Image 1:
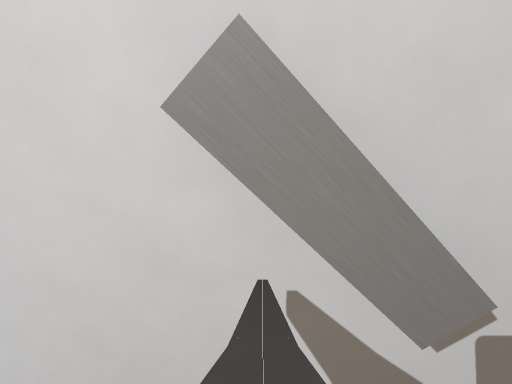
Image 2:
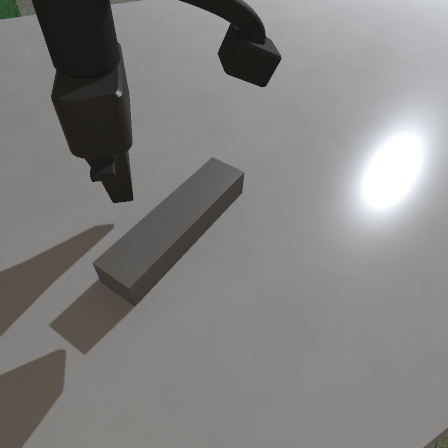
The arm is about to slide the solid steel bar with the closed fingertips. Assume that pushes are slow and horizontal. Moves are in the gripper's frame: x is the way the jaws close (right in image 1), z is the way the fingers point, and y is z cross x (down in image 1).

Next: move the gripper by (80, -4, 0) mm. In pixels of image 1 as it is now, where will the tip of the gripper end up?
(435, 286)

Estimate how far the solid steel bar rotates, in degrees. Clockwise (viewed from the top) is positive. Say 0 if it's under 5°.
-20
